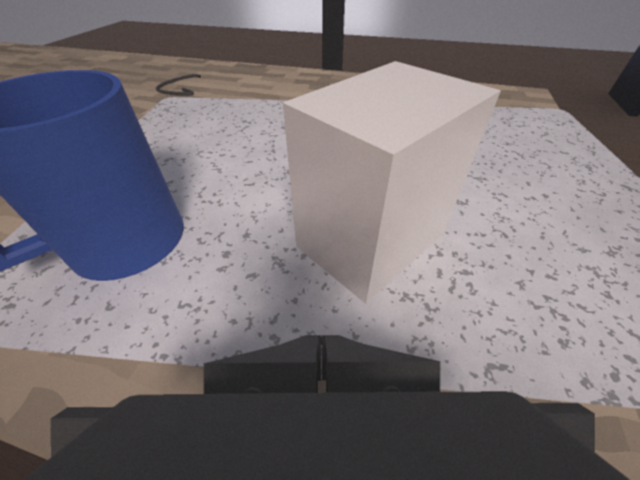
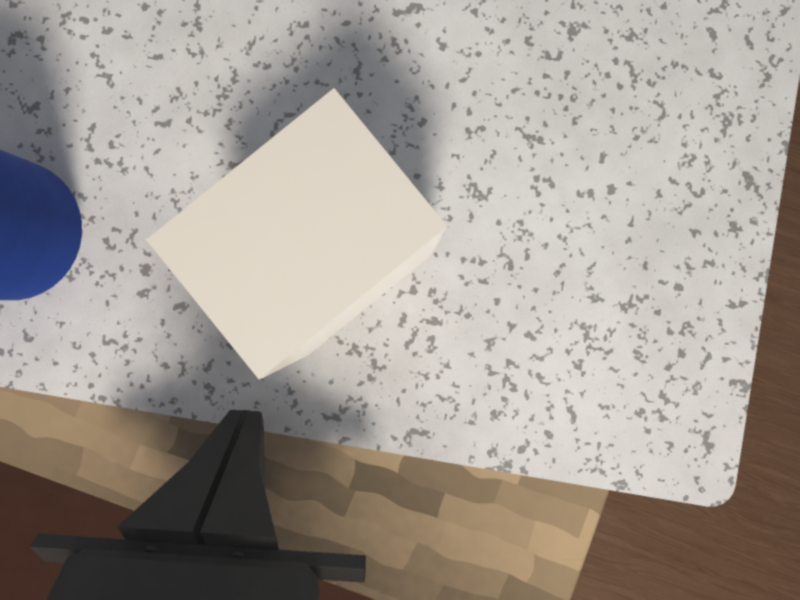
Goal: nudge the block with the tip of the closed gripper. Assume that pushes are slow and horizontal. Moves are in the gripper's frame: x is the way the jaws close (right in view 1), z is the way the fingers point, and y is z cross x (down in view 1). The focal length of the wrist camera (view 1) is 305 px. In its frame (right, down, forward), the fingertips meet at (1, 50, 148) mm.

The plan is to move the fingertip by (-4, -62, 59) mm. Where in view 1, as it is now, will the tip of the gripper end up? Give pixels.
(314, 222)

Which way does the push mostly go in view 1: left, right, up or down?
up

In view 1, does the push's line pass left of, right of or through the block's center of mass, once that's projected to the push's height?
Left of it

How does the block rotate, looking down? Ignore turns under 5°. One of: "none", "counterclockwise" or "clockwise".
clockwise
